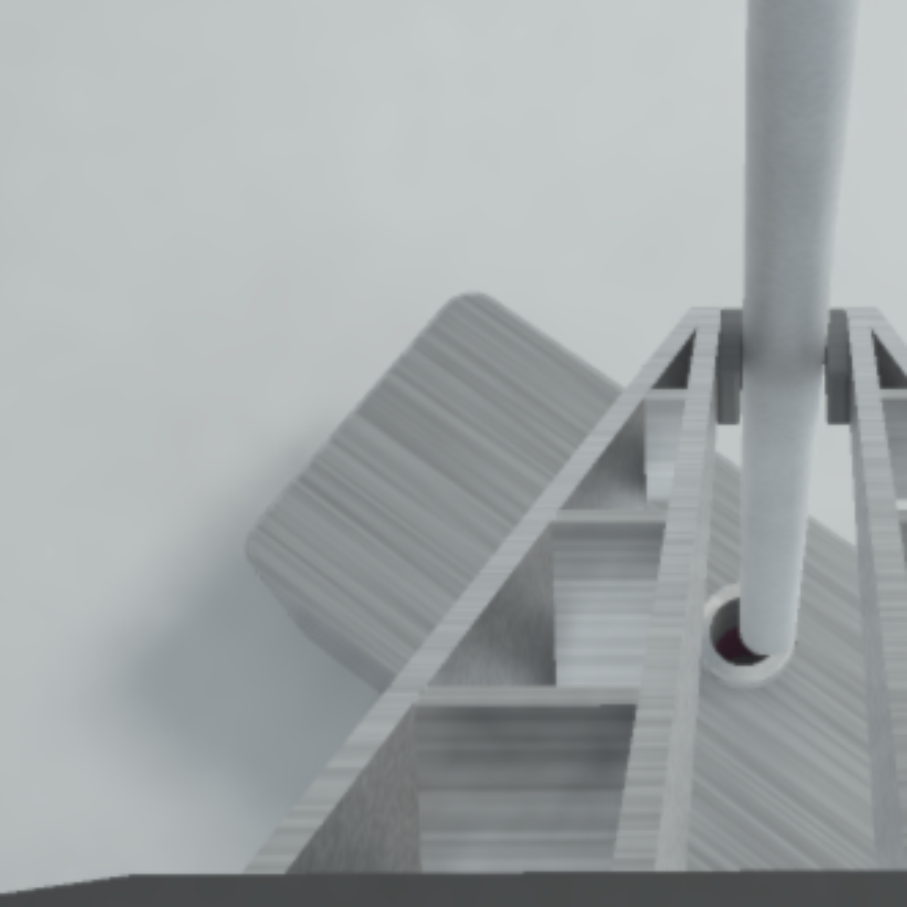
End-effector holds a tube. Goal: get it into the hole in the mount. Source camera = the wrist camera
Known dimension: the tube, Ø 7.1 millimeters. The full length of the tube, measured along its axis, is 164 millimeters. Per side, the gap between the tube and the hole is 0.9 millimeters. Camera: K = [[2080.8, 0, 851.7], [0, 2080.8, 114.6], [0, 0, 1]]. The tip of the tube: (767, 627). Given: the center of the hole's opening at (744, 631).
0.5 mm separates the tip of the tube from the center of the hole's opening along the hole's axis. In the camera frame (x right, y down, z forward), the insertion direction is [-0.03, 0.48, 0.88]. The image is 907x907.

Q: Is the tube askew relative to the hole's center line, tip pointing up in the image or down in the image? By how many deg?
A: Up, 1 degree
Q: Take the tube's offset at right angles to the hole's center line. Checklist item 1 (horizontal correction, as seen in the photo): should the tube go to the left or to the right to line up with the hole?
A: Left
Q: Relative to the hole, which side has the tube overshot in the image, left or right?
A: Right
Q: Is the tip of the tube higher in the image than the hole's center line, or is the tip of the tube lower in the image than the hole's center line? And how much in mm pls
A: Higher, 0.4 mm
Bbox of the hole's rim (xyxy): [709, 596, 779, 666]
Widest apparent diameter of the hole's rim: 71 px
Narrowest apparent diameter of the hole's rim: 69 px
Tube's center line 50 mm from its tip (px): (774, 508)
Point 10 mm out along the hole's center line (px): (743, 609)
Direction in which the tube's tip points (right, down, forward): [-0.05, 0.47, 0.88]
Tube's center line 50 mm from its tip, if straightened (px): (765, 502)
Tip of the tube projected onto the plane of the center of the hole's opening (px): (767, 628)
